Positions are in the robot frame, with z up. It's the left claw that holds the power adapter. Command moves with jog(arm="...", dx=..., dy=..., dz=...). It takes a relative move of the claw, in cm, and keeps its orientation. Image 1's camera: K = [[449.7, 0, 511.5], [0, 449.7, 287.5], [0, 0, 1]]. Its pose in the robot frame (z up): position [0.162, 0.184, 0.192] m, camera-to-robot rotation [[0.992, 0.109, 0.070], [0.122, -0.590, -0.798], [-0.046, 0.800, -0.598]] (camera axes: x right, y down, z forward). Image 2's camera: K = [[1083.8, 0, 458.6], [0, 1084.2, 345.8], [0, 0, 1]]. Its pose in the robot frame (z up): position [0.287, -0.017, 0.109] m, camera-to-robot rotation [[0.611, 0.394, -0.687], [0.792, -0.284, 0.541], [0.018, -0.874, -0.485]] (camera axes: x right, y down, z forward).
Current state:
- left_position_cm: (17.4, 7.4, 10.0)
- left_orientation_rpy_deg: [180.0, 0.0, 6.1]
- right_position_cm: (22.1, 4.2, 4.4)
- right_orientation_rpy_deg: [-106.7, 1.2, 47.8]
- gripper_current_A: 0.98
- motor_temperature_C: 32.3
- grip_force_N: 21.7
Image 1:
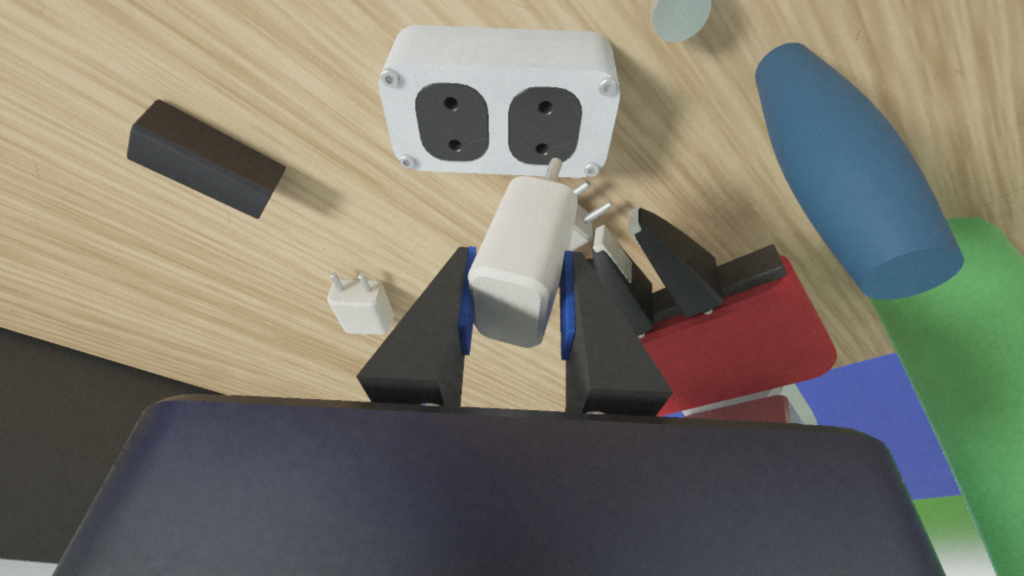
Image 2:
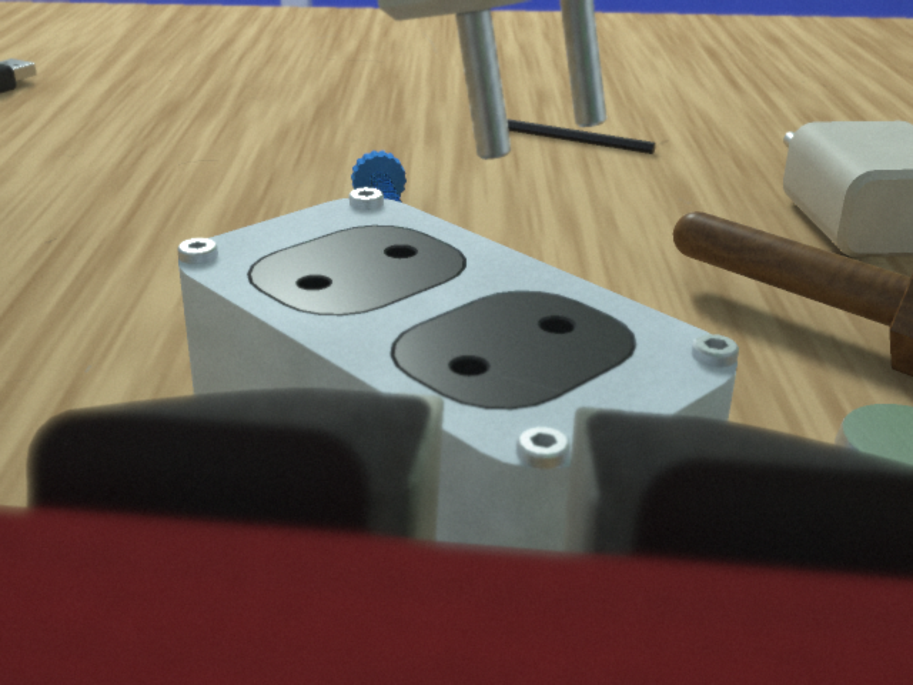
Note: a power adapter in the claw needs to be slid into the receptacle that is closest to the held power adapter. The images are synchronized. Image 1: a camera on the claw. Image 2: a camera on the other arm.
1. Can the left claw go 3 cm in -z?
jog(arm="left", dx=0.0, dy=0.0, dz=-3.0)
